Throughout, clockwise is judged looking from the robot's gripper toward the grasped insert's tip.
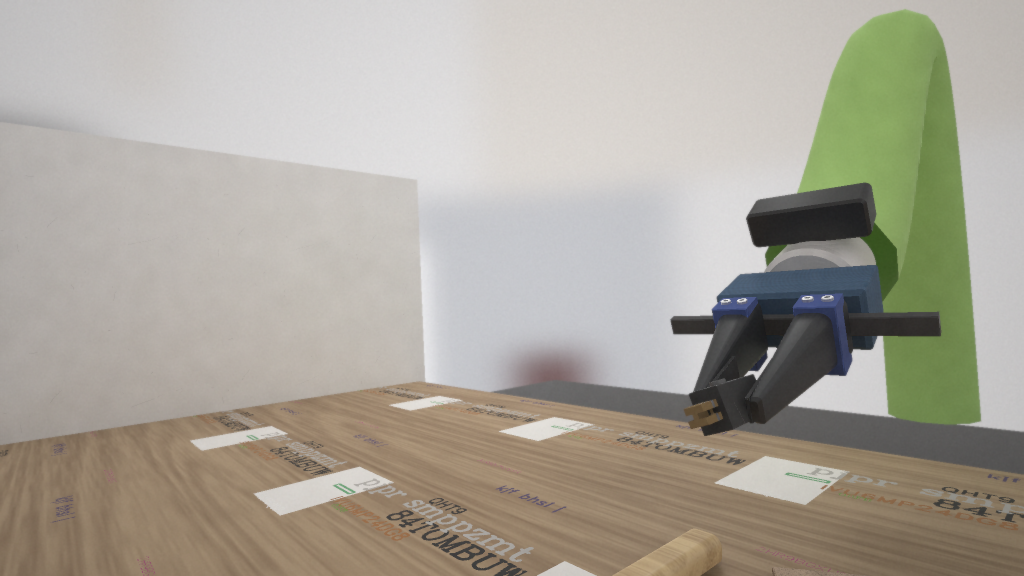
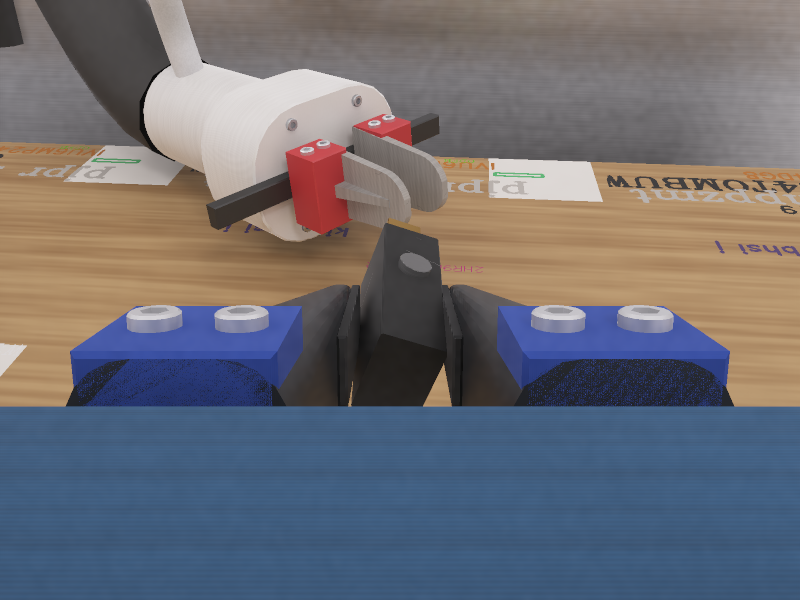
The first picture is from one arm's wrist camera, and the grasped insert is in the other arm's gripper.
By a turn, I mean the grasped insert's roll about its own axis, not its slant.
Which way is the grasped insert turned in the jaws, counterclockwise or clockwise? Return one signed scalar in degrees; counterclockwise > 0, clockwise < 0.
-20
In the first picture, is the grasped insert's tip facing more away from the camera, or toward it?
toward
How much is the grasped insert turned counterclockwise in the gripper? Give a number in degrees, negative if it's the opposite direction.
-20
